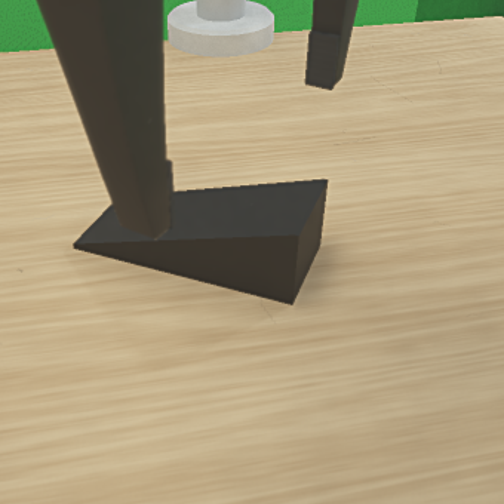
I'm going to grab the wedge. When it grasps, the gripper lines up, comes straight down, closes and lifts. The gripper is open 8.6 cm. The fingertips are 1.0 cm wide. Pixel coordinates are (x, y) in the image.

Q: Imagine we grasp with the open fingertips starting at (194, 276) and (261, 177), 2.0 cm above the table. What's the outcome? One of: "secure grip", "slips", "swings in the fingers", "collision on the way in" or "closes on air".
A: secure grip
